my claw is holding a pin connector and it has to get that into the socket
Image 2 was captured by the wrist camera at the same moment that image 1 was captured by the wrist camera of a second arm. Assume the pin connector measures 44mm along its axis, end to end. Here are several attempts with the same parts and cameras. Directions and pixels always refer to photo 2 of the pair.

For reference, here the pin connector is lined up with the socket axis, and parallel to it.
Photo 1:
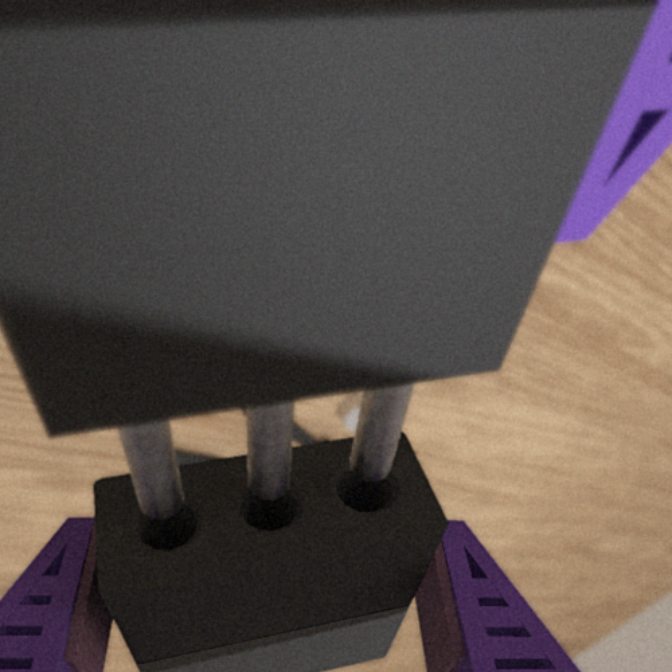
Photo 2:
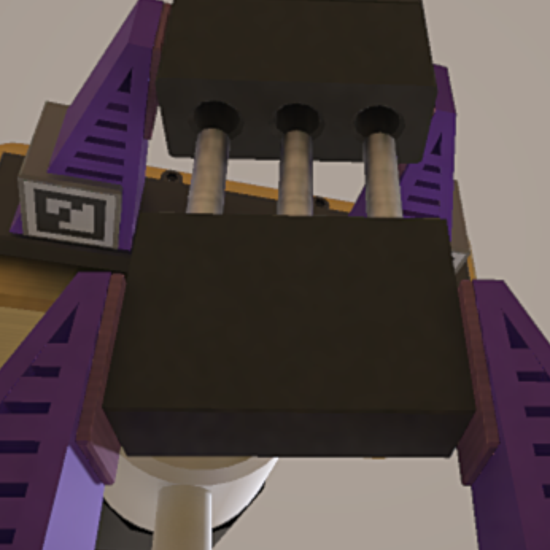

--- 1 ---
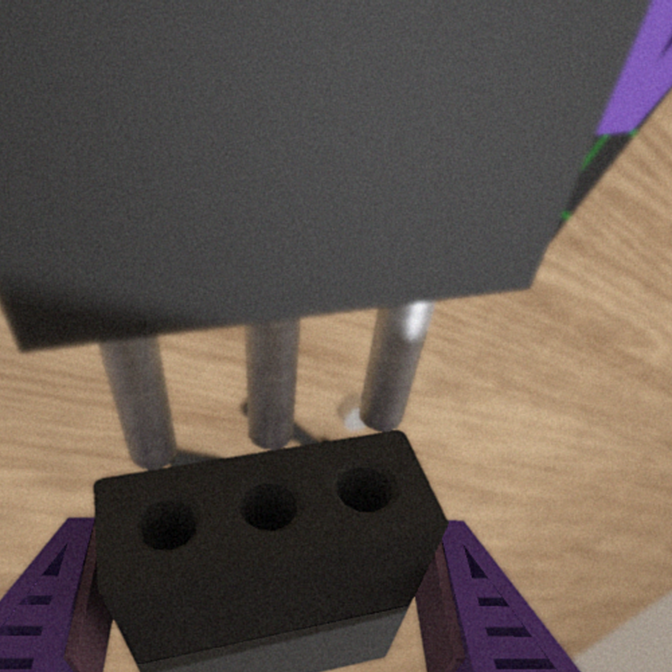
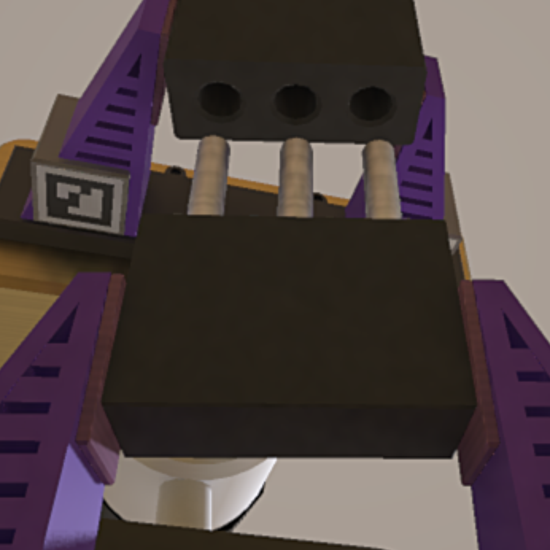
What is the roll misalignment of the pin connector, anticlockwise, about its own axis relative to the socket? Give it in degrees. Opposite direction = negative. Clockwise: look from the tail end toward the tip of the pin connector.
0
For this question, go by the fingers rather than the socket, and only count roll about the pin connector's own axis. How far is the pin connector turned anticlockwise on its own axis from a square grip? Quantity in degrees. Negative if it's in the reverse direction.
0
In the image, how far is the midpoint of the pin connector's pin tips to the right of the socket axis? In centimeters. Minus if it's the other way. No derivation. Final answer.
0.03
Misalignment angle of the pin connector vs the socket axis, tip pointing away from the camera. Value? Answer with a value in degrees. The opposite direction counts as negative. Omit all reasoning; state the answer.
0
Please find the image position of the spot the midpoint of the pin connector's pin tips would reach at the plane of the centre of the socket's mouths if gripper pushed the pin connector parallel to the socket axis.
(297, 101)
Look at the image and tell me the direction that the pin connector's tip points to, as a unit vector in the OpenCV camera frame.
[-0.02, -0.76, 0.65]

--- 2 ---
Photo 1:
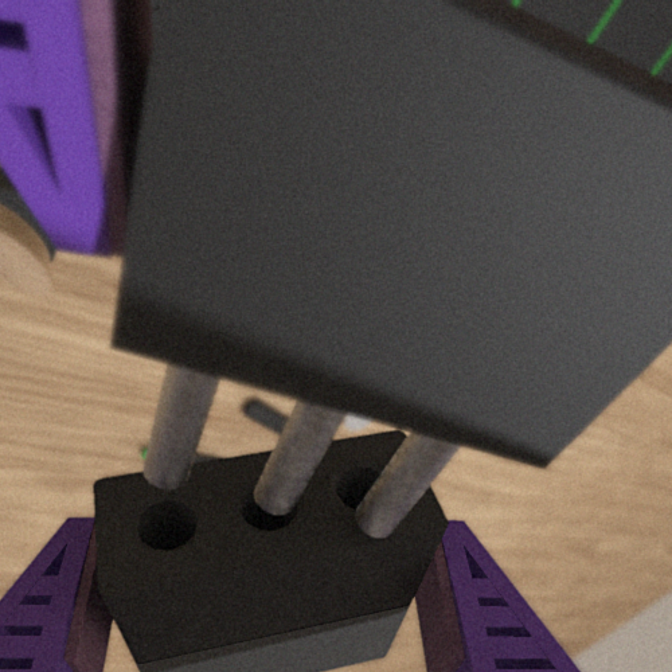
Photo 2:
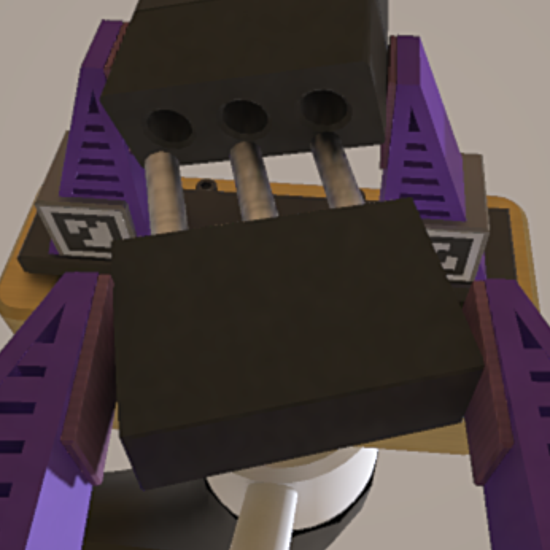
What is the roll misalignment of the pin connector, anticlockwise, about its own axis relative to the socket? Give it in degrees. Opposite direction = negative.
-15
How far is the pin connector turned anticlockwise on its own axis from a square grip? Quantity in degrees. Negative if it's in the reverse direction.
0
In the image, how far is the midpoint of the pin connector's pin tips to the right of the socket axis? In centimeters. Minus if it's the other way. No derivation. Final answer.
0.11
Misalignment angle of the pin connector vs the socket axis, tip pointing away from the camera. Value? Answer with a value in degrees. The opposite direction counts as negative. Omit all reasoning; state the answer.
8
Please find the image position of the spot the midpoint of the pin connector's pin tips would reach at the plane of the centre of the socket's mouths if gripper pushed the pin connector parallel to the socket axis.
(249, 132)
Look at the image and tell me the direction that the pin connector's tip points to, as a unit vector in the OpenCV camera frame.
[-0.23, -0.74, 0.63]
